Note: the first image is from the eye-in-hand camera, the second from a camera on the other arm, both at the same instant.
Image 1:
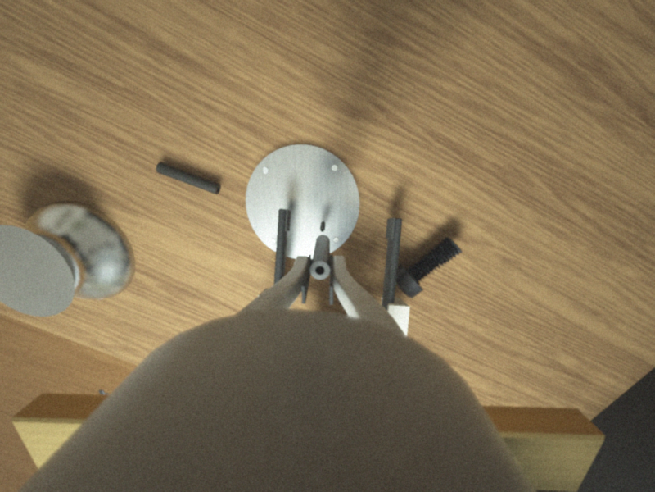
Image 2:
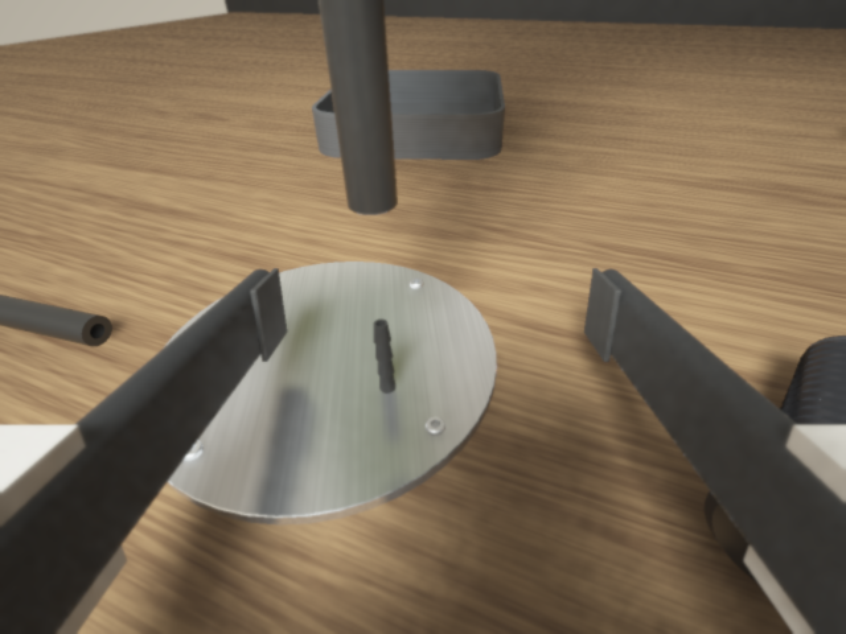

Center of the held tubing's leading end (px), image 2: [372, 204]
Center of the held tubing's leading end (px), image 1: [322, 241]
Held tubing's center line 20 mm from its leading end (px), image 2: [361, 99]
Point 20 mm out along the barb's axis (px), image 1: [321, 236]
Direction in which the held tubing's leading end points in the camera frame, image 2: [0.01, 0.79, 0.61]
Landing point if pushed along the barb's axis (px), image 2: [385, 323]
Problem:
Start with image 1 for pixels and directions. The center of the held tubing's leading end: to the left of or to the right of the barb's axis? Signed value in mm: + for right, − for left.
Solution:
+1.3
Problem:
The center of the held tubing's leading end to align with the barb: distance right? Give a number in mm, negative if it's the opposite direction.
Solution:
-1.3
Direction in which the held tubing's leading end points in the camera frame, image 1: [0.02, -0.32, 0.95]
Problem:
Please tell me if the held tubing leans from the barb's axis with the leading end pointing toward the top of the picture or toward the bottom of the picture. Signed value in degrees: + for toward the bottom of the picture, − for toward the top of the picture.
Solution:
+0.1
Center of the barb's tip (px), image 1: [322, 230]
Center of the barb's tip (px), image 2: [380, 323]
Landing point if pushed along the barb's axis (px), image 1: [323, 230]
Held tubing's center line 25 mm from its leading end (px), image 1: [321, 253]
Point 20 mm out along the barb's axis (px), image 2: [372, 253]
